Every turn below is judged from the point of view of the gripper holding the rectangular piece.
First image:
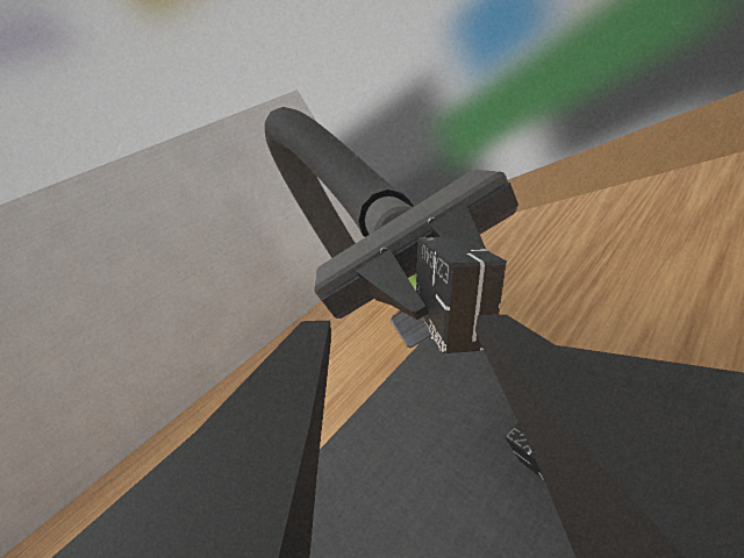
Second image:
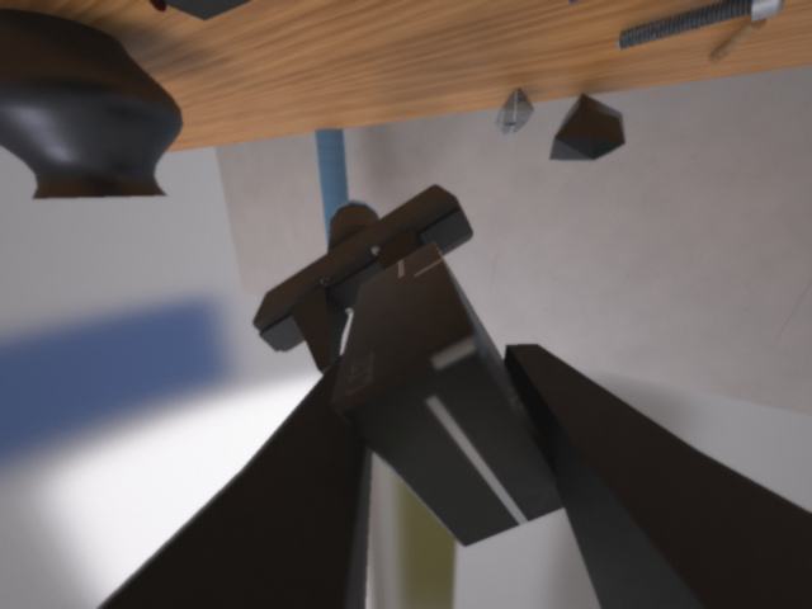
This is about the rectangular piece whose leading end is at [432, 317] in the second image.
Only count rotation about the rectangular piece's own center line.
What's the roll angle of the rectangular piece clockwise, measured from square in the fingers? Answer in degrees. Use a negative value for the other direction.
-31

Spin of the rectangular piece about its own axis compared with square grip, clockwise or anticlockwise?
Anticlockwise
